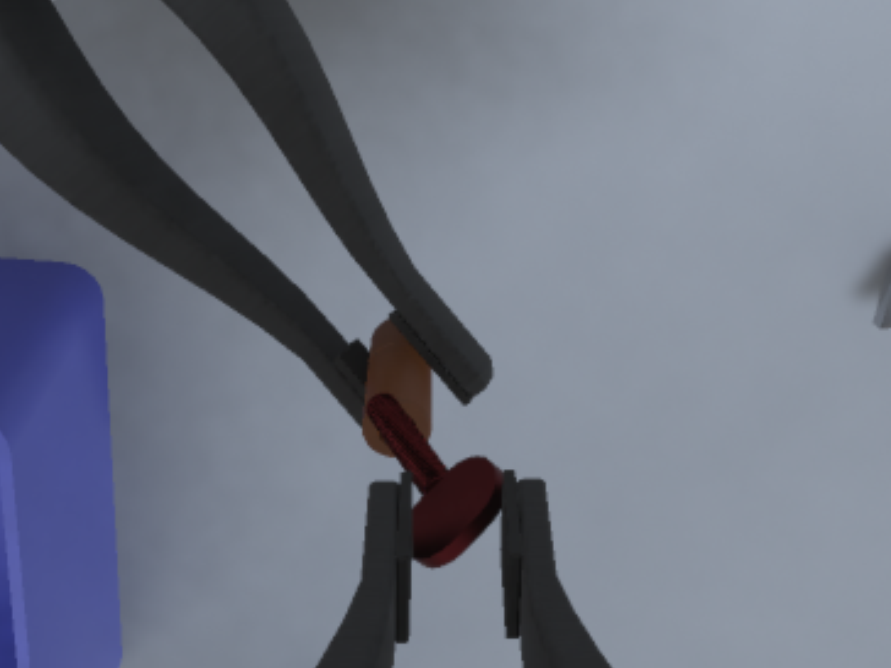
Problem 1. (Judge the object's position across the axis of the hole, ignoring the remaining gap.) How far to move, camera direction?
3.8 mm away from the camera.

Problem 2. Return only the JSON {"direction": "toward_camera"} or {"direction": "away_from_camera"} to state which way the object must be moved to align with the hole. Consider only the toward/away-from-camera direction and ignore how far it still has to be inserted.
{"direction": "away_from_camera"}

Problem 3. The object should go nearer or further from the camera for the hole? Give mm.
Further, 3.8 mm.

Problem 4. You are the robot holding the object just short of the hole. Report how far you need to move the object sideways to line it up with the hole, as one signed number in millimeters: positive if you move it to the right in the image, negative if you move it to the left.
+2.1 mm

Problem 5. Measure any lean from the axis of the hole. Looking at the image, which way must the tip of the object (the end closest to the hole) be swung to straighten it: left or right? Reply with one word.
right

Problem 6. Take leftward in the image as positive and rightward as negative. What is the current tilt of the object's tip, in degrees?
21°

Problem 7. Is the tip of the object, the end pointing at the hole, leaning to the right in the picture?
No
